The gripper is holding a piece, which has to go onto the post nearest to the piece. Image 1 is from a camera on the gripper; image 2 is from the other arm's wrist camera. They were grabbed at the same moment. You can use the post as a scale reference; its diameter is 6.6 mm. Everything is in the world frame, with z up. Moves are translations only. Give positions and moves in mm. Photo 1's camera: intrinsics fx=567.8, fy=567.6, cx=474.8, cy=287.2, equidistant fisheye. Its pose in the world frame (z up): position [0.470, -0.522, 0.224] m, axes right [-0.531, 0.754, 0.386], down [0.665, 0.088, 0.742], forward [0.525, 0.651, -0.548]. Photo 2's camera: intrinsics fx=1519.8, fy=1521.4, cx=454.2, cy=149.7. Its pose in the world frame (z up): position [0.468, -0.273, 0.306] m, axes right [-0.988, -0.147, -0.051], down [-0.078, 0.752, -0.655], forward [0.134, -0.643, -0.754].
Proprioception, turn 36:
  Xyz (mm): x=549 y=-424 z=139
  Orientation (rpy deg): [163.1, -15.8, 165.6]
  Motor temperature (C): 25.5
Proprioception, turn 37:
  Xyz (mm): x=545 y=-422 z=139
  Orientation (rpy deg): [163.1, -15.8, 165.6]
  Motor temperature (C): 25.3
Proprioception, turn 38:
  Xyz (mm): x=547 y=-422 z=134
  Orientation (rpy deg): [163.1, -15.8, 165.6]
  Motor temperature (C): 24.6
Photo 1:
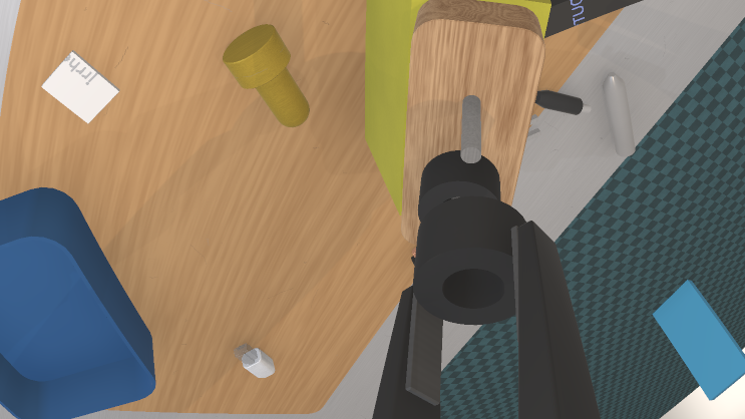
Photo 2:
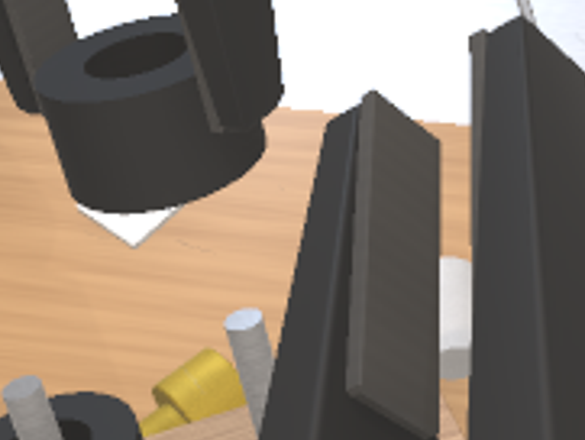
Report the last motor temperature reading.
24.6 C
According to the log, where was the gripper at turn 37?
x=545 y=-422 z=139
